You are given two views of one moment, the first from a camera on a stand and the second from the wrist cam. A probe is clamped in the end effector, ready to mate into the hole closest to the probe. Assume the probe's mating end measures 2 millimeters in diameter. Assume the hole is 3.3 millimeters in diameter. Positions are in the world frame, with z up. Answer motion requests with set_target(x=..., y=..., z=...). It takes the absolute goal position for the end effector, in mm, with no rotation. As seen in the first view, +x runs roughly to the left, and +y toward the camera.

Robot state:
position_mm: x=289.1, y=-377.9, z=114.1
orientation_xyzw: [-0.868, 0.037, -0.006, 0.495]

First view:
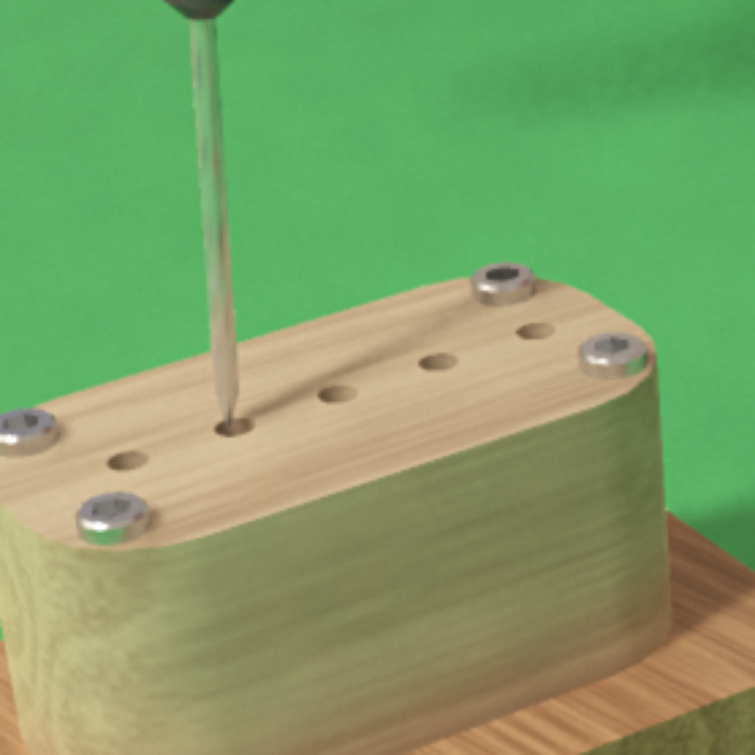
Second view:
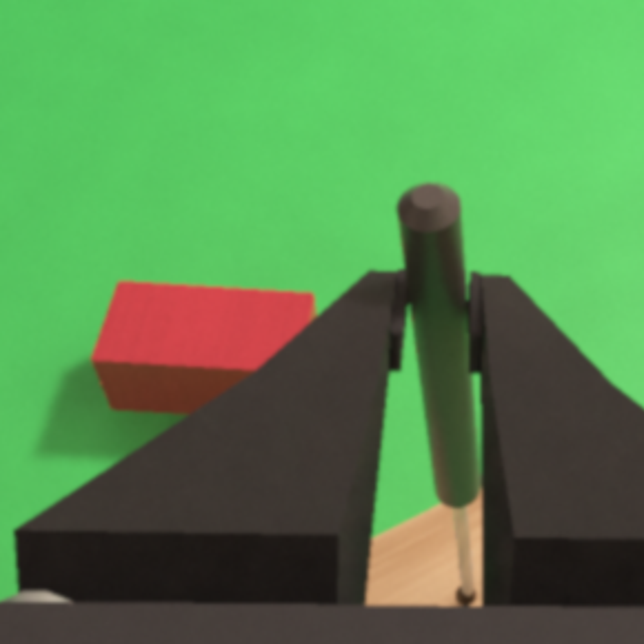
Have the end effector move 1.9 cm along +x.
set_target(x=308.1, y=-377.9, z=114.1)

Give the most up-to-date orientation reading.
[-0.868, 0.037, -0.006, 0.495]

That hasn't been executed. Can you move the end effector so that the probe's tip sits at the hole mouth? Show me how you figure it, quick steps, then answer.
Now at x=289.1, y=-377.9, z=114.1
Move by x=-0.4, y=0.2, z=-0.2
x: 289.1 - 0.4 = 288.7
y: -377.9 + 0.2 = -377.7
z: 114.1 - 0.2 = 113.9
So: set_target(x=288.7, y=-377.7, z=113.9)
